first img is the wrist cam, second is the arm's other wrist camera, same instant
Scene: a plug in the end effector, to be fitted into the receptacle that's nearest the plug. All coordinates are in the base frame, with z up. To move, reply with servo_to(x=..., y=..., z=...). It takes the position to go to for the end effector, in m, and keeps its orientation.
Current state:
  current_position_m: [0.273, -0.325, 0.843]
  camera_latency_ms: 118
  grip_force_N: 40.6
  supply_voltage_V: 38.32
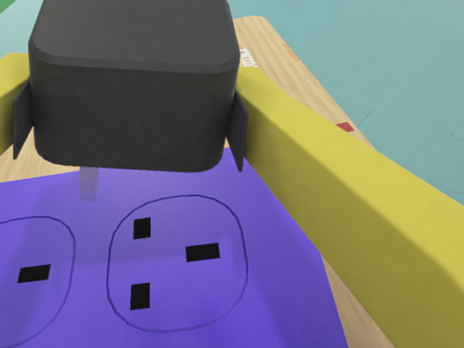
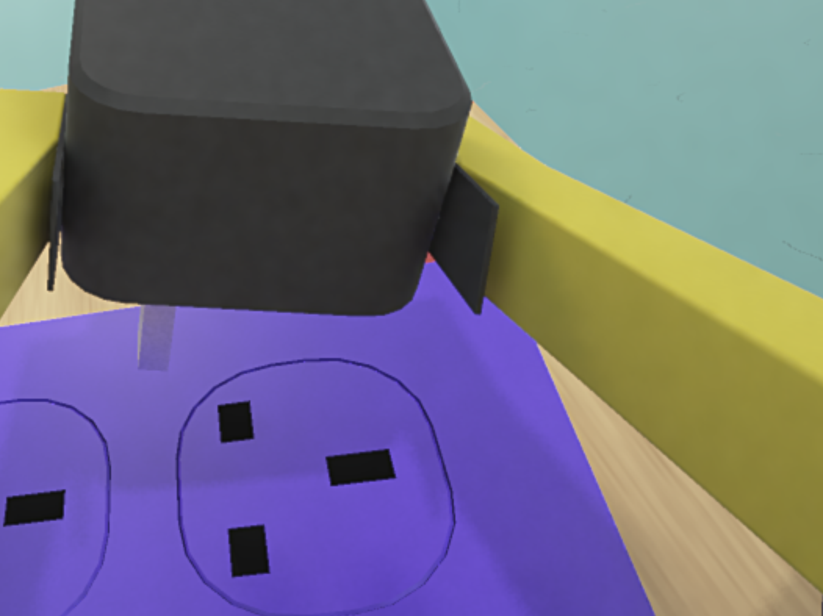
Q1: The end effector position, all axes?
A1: [0.273, -0.325, 0.843]
